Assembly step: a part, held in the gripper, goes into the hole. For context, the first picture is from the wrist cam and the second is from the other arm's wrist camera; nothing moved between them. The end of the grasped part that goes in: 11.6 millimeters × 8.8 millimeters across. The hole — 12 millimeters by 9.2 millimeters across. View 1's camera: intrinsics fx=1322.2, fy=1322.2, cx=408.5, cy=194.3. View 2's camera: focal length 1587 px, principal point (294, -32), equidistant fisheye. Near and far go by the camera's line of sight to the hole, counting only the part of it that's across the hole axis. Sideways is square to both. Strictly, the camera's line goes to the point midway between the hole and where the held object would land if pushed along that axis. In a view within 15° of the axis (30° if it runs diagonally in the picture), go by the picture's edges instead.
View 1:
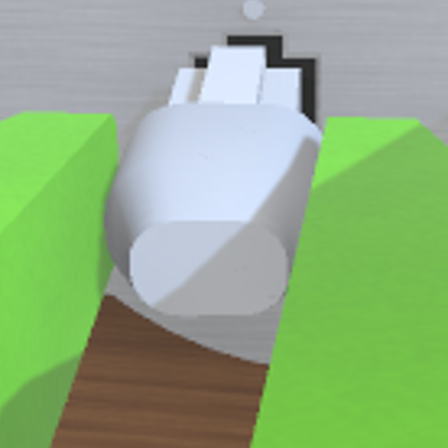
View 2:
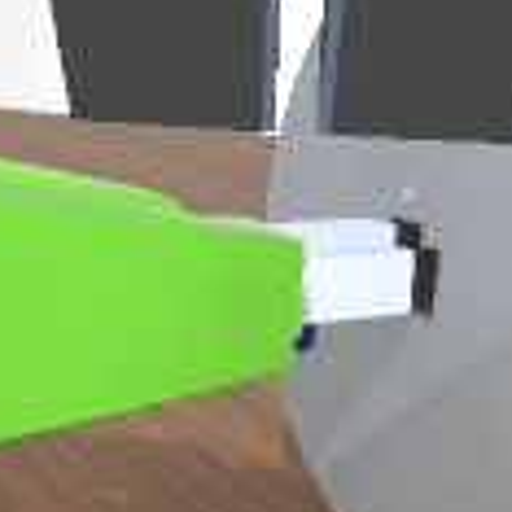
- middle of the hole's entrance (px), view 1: (255, 91)
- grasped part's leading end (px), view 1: (241, 97)
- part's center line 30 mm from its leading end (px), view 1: (213, 248)
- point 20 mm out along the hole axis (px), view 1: (231, 165)
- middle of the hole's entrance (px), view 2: (401, 273)
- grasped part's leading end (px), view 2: (379, 271)
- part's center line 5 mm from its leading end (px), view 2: (342, 275)
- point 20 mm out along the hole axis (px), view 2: (241, 271)
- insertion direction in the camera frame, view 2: [0.84, 0.12, 0.53]
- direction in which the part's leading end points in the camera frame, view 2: [0.82, 0.05, 0.57]
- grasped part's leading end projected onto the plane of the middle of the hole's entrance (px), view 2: (395, 272)
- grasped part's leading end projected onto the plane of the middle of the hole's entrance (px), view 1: (243, 91)

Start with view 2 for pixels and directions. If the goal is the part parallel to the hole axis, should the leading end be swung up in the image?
no

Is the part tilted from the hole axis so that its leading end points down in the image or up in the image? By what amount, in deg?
up, 4°

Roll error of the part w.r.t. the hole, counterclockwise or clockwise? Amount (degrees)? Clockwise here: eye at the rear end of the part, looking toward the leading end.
0°

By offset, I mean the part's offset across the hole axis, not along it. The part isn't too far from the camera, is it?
Yes, it is.

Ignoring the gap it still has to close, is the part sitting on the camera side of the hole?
No
